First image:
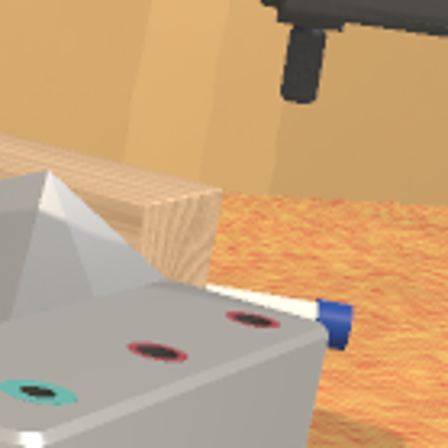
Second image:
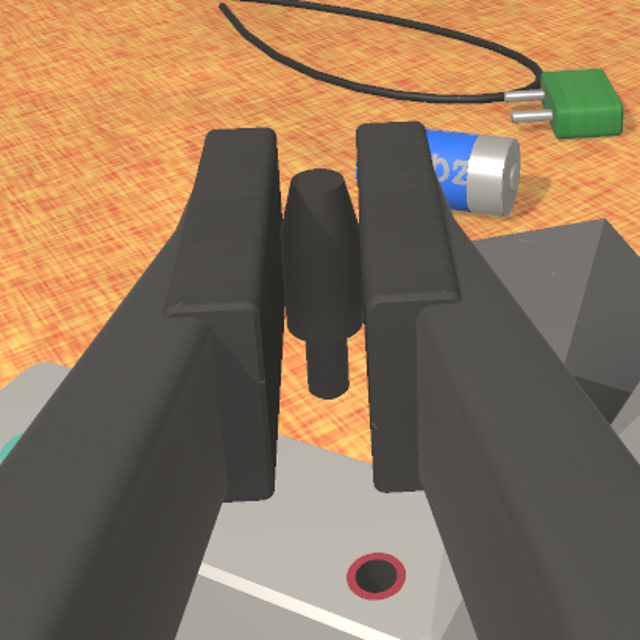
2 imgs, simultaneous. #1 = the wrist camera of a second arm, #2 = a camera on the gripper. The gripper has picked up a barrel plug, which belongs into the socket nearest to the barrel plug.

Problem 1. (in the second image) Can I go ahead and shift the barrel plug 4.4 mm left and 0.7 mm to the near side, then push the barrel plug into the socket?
Not yet. That move goes the wrong way. Move the barrel plug 4.4 mm right and 0.7 mm to the near side. Then push it straight in.
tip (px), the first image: (297, 101)
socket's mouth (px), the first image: (252, 320)
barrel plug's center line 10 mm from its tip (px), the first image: (308, 33)
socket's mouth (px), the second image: (376, 576)
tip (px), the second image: (329, 390)
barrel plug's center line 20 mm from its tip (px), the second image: (321, 261)
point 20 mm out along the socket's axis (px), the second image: (368, 473)
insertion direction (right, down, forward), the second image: [0.04, 0.89, 0.45]
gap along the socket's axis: 34.5 mm
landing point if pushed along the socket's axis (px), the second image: (346, 575)
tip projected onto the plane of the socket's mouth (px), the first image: (252, 326)

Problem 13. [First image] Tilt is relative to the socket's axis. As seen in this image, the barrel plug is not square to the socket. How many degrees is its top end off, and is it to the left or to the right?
2 degrees, to the left
